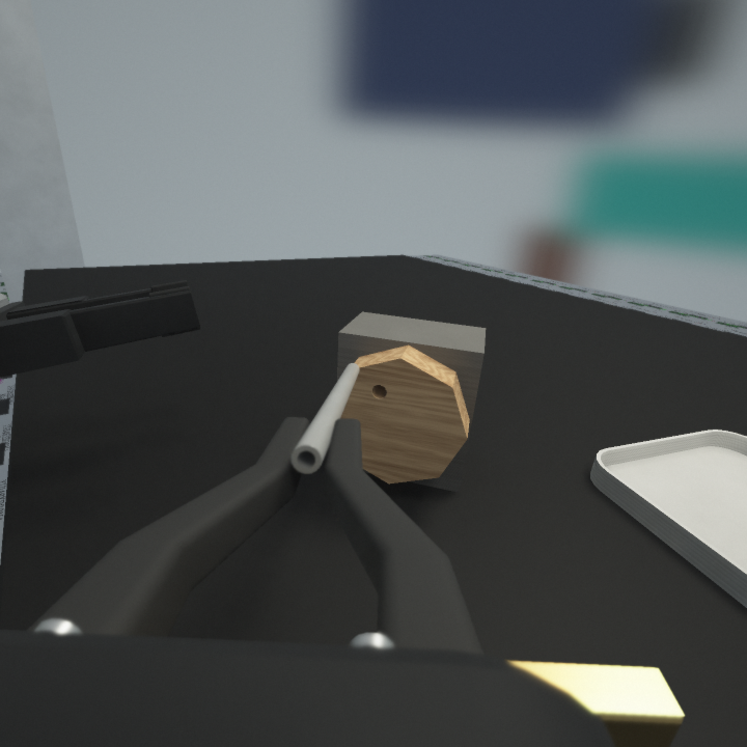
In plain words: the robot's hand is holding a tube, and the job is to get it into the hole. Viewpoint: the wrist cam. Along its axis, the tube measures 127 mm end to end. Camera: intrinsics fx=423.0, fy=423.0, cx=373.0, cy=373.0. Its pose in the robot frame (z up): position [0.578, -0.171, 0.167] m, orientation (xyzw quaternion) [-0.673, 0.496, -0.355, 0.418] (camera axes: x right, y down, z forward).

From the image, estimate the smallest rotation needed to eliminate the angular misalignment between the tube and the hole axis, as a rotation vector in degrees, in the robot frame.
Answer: [0, -14, -12]
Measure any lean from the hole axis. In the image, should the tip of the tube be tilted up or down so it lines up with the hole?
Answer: up
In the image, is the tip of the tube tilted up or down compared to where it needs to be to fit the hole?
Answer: down
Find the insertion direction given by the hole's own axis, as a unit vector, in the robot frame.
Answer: [1.00, 0.00, 0.00]
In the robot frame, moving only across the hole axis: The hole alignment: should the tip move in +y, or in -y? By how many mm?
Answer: -y, 14 mm
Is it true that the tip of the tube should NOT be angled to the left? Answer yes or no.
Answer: yes
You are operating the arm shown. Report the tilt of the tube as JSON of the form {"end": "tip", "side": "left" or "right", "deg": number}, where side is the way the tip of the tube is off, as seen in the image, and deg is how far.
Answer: {"end": "tip", "side": "left", "deg": 12}
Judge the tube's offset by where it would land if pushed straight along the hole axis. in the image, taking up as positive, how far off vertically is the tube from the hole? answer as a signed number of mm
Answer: +12 mm
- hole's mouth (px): (379, 391)
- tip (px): (352, 369)
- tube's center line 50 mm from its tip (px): (342, 389)
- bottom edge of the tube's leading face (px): (352, 376)
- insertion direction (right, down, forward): [0.25, -0.37, 0.89]
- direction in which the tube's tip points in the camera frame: [0.03, -0.17, 0.98]
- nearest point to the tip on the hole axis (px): (378, 393)
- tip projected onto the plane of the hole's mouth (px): (354, 368)
